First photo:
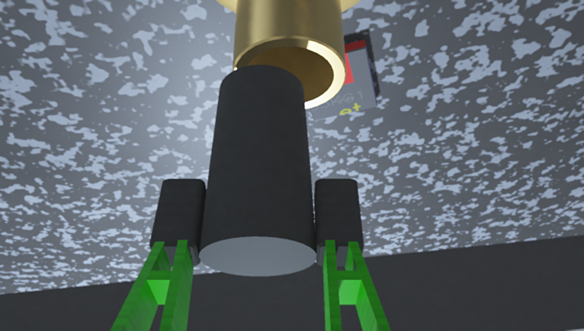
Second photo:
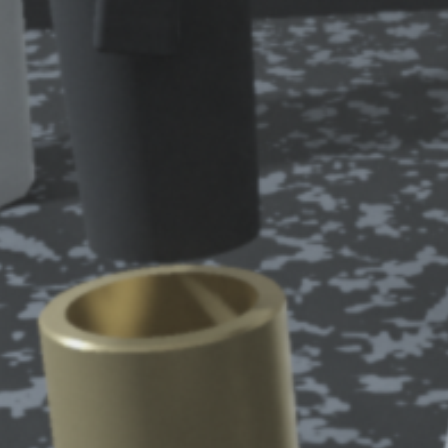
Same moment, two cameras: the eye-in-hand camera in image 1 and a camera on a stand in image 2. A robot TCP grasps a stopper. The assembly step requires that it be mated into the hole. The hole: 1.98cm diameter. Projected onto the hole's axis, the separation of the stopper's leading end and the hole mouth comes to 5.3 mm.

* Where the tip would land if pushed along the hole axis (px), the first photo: [262, 73]
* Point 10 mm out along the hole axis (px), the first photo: [289, 115]
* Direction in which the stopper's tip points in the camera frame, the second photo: [0.11, 0.95, 0.29]
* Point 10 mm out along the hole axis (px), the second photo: [151, 208]
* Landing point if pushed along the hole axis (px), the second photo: [179, 283]
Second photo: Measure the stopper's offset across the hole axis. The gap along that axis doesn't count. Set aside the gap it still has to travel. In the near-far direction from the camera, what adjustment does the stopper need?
Move it nearer the camera.
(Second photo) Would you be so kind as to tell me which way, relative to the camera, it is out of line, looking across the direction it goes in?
Away from the camera
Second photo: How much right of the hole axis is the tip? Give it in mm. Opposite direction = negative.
+2.0
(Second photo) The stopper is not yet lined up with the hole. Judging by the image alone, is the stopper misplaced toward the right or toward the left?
Toward the right
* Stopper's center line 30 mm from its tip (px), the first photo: [259, 223]
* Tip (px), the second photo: [174, 235]
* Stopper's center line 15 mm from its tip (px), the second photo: [159, 93]
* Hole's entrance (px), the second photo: [161, 303]
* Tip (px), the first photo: [261, 92]
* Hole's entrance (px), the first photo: [289, 77]
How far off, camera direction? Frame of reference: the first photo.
1.3 mm too close to the camera.
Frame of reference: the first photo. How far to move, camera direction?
1.3 mm away from the camera.
